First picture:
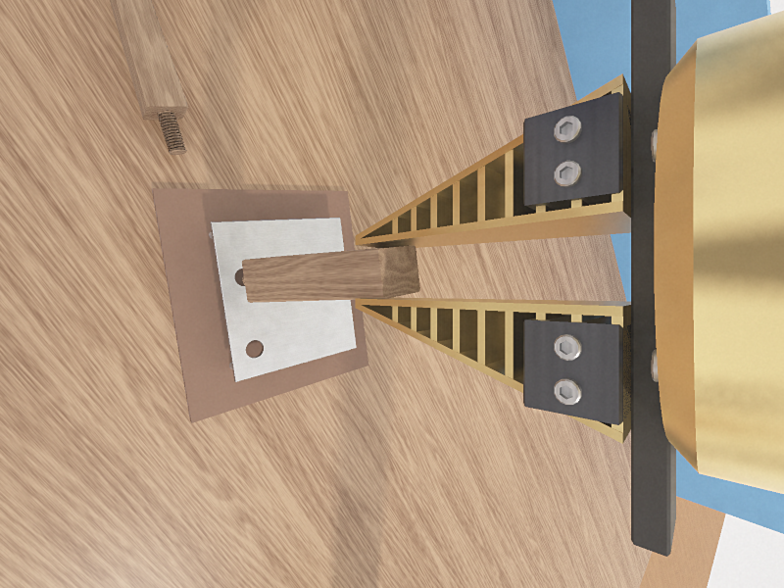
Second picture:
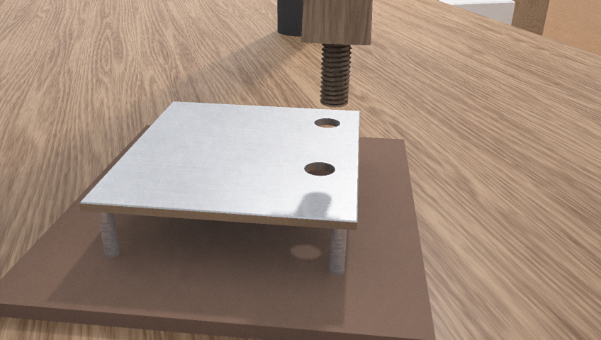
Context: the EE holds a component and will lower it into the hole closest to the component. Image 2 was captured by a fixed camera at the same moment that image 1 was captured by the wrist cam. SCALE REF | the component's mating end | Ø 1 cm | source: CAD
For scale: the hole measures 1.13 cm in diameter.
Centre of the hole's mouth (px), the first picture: (244,277)
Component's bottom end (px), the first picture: (251,279)
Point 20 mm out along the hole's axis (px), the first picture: (255,276)
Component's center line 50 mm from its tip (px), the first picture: (287,277)
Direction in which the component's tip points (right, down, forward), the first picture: [-0.62, 0.00, 0.79]
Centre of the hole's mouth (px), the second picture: (319,168)
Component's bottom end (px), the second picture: (334,102)
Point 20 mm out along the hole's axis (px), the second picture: (321,116)
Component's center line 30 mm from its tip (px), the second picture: (338,13)
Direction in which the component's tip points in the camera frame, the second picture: [-0.02, 0.90, 0.44]
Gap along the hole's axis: 25 mm
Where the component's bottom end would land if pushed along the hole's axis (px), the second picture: (331,167)
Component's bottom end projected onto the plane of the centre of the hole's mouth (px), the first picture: (237,280)
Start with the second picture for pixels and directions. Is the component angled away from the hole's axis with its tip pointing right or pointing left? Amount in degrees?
0 deg
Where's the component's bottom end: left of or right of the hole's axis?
Right
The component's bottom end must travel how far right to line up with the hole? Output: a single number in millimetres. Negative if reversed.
-4
